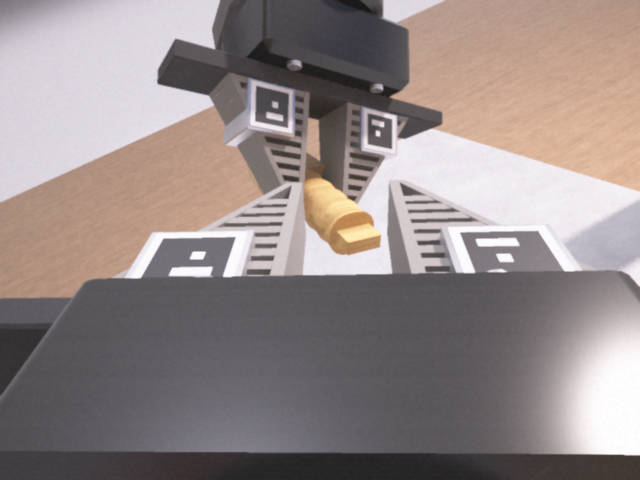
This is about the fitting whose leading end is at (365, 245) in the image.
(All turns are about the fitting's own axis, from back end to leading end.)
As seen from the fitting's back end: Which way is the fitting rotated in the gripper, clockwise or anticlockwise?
Clockwise

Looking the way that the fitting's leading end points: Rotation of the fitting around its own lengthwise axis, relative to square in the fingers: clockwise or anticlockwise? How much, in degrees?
Clockwise, 17°

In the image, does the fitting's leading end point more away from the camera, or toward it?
Toward
